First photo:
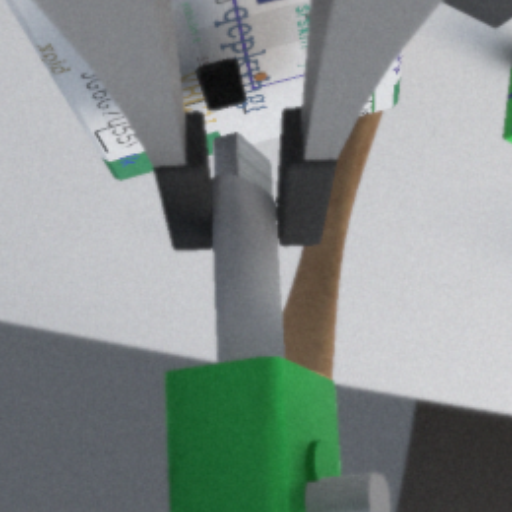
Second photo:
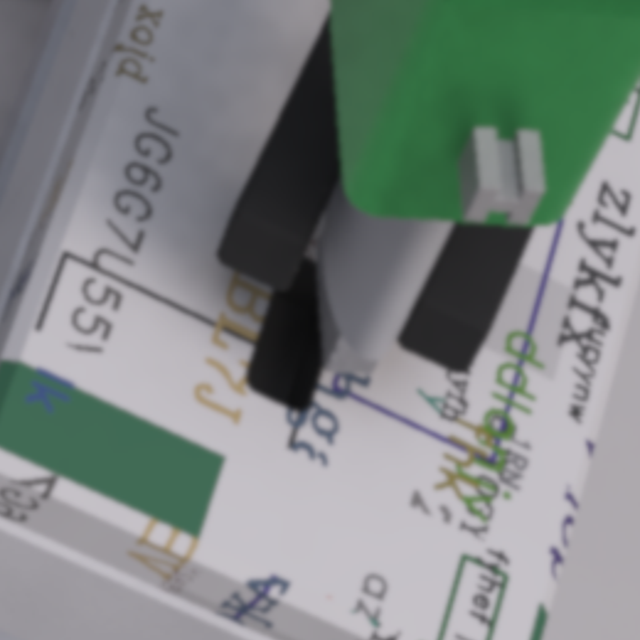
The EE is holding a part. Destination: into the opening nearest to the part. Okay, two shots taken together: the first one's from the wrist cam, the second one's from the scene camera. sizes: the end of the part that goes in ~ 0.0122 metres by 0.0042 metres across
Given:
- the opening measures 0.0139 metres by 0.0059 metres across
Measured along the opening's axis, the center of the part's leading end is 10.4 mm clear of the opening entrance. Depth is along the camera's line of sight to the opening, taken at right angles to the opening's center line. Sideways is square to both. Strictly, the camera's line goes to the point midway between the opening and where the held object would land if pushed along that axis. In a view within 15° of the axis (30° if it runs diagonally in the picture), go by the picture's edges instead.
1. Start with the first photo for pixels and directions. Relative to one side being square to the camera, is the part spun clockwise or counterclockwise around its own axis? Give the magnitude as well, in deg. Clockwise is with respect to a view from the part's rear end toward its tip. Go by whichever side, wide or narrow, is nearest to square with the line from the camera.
25° counterclockwise
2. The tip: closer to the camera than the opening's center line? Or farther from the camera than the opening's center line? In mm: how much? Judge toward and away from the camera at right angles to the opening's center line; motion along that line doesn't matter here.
2 mm farther
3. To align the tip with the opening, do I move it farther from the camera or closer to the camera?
closer
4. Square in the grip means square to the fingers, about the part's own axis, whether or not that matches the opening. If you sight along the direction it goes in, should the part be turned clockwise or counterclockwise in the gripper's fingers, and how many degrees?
Clockwise, 25 degrees
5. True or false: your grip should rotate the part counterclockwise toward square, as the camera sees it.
False
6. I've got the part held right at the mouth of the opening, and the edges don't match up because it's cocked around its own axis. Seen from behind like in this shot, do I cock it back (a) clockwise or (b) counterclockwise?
a
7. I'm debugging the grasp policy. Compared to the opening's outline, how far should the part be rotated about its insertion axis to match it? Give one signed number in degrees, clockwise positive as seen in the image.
19°
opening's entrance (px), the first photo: (222, 85)
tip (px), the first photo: (242, 149)
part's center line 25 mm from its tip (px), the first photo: (249, 309)
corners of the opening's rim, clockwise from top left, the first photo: (196, 68), (235, 57), (245, 102), (210, 111)
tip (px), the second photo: (343, 310)
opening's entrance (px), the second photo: (297, 332)
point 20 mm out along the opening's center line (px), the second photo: (393, 235)
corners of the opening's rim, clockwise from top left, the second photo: (288, 251), (348, 280), (305, 414), (244, 385)
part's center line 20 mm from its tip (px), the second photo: (400, 187)
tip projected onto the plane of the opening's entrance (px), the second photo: (294, 358)
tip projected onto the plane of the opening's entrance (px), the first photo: (227, 92)
